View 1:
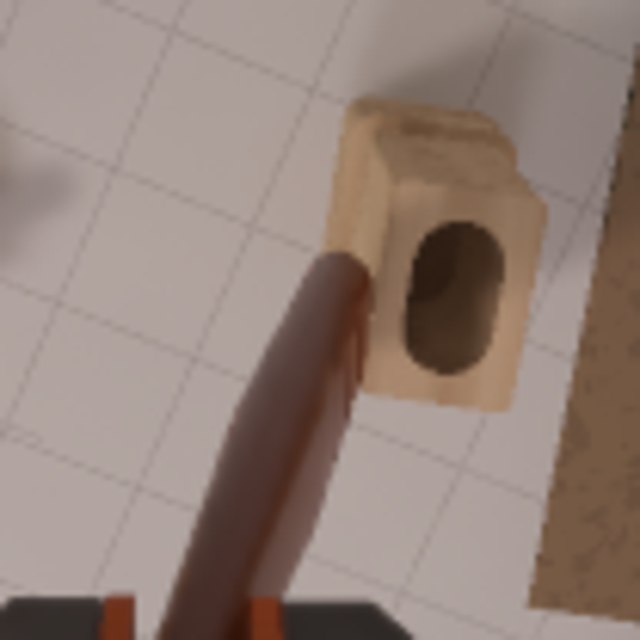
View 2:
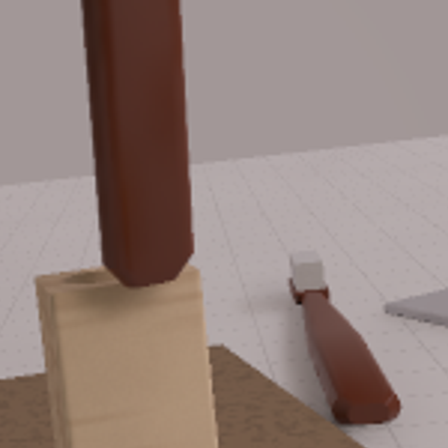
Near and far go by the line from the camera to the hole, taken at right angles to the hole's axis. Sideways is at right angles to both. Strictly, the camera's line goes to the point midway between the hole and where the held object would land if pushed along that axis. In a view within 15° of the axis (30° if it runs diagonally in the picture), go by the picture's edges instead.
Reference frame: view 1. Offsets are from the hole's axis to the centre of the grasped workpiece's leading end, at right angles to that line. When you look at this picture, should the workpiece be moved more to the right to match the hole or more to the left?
right

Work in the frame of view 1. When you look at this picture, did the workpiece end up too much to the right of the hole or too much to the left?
left

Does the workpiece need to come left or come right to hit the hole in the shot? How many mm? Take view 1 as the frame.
Right, 12.7 mm

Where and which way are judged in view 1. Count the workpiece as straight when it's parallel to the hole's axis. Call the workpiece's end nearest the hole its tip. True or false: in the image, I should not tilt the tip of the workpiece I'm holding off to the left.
False

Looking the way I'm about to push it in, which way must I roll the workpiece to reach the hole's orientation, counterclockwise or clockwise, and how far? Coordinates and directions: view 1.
Clockwise, 8°.

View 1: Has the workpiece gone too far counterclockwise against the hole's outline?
Yes

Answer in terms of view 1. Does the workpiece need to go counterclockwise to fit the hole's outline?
No

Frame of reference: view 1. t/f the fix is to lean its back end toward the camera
false

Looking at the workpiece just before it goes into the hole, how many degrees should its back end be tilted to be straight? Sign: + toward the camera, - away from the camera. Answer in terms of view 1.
-5°

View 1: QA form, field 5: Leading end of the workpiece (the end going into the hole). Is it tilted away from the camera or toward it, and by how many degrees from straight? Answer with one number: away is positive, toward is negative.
5°
